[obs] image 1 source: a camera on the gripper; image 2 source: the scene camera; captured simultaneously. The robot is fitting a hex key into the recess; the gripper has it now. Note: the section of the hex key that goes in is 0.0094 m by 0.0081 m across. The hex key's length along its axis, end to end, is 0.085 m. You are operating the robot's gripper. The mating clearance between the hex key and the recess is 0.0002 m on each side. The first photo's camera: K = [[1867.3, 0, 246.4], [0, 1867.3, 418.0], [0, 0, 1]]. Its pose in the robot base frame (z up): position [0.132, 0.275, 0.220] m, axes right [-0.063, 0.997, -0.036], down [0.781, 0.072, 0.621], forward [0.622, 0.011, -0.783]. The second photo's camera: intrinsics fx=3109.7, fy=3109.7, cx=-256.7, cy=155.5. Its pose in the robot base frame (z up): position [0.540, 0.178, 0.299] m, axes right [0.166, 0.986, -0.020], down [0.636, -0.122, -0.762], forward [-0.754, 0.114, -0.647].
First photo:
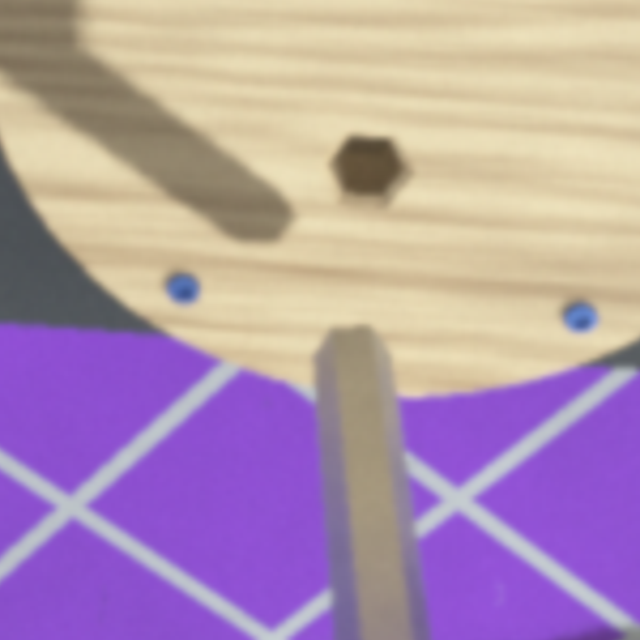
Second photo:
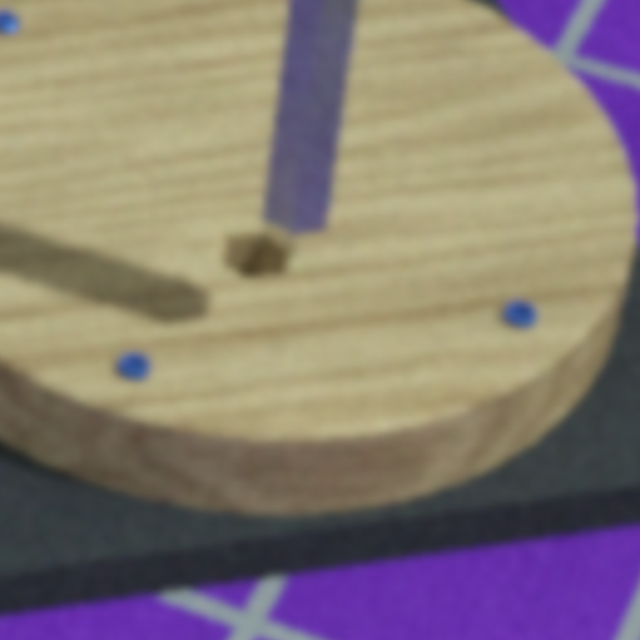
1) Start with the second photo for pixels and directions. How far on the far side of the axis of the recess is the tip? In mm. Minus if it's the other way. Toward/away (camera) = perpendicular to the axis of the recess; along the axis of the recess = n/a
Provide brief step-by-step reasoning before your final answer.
The second photo: tip at (295, 217), recess at (254, 249)
The first photo: tip at (351, 352), recess at (366, 170)
Let g be the gap along the axis, d the offset away from the second photo's camera, and s the offset to the right in the second photo
s ≈ 4.7 mm
In the second photo it looks 4.6 mm out along the axis: 0.75 g + 0.66 d - 0.01 s = 4.6
In the first photo it looks 21.4 mm out along the axis: 0.51 g - 0.75 d + 0.41 s = 21.4
Solving: g = 18.2 mm, d = -13.6 mm
=> -13.6

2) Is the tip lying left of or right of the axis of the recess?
Right

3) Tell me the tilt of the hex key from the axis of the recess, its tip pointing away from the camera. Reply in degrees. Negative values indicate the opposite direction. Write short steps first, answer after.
If it were straight, the hex key would be seen about 49° from end-on
It's seen about 54° from end-on
Its rear end leans 54 - 49 = 5° away from the camera, so its tip points toward the camera
=> -5

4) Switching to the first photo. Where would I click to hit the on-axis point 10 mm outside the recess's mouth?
(367, 214)

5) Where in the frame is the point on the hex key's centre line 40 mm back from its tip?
(373, 559)

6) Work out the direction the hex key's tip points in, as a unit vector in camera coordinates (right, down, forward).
[-0.01, -0.55, 0.83]

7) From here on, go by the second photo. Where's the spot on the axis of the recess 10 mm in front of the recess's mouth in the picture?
(260, 192)

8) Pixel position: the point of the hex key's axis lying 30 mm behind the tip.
(322, 15)

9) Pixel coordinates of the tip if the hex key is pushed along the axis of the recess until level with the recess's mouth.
(282, 323)

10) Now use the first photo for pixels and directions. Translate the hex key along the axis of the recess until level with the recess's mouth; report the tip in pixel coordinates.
(350, 267)
